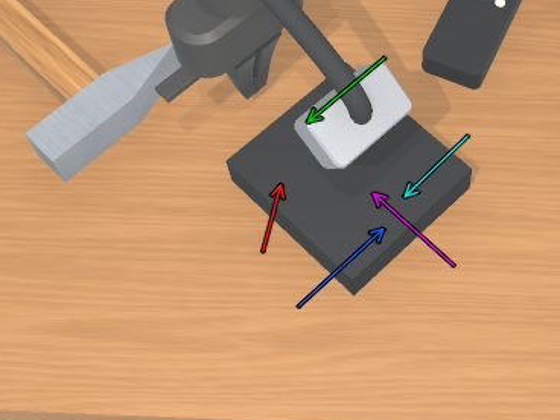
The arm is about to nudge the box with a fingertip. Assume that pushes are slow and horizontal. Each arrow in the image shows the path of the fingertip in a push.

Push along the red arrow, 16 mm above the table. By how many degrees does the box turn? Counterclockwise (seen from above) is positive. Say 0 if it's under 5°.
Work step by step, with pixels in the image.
The push goes from [262, 251] to [280, 185].
In the image, it goes mostly up.
The center of mass is at [349, 174].
The push's line passes left of the center of mass.
Pushing up, left of the center of mass, turns it clockwise.
Answer: -18
